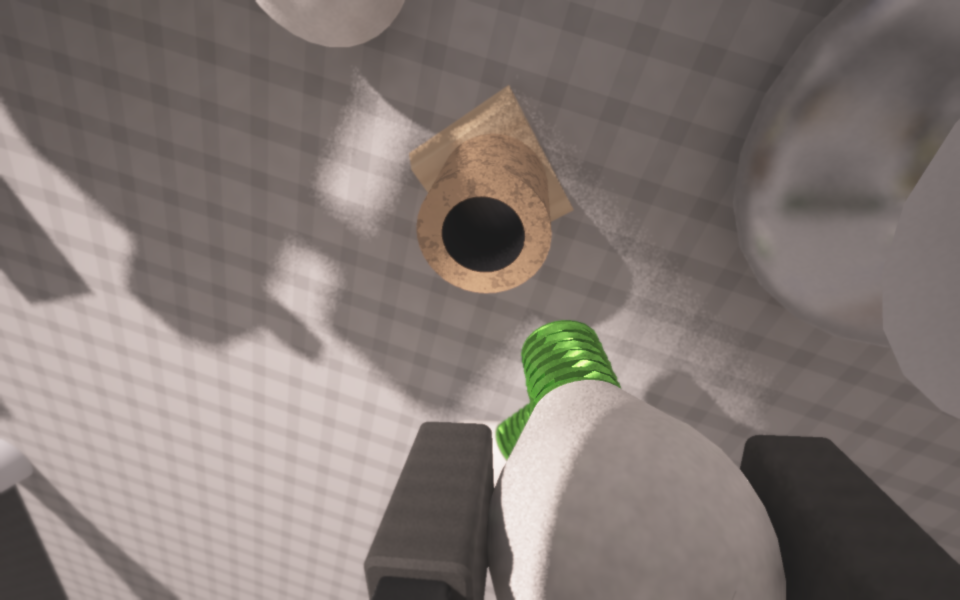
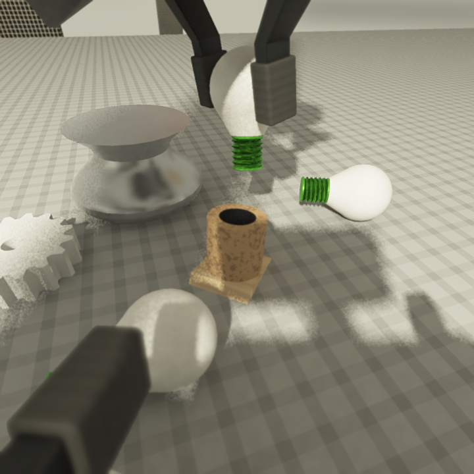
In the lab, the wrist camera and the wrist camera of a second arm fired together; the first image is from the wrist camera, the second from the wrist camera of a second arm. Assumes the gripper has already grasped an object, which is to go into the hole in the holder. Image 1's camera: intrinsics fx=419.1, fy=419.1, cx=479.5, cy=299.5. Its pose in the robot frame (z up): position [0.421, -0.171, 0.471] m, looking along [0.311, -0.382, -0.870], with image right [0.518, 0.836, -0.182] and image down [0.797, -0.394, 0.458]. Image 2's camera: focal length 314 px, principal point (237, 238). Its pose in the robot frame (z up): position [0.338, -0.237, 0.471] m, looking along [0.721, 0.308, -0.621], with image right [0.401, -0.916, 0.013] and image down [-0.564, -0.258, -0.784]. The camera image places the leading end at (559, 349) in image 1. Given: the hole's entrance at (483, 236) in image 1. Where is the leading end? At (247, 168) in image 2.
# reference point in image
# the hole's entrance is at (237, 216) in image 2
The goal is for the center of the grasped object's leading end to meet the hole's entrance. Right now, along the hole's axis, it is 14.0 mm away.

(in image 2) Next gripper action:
Swing the object's back end 5° right and 8° closer to the camera, pivoting on its leading end. Move the object 2.3 mm left and 20.0 mm closer to the camera. Then guide it straight in.
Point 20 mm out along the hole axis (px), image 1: (469, 298)
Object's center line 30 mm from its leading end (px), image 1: (615, 526)
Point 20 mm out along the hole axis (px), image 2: (241, 168)
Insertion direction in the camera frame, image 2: [-0.07, 0.86, 0.51]
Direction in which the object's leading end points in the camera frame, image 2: [0.02, 0.92, 0.39]
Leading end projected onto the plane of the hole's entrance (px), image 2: (244, 197)
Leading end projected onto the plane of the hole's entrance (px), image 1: (555, 302)
